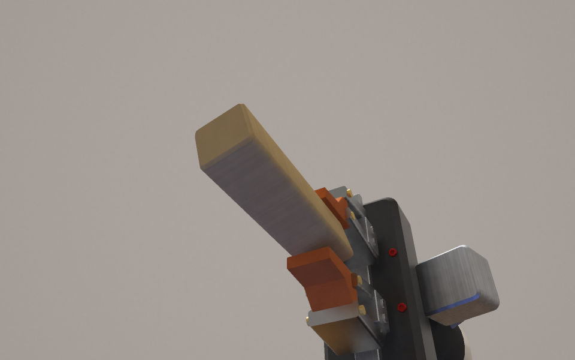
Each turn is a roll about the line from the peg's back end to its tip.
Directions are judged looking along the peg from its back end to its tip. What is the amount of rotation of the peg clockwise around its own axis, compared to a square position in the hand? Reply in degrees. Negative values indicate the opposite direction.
16
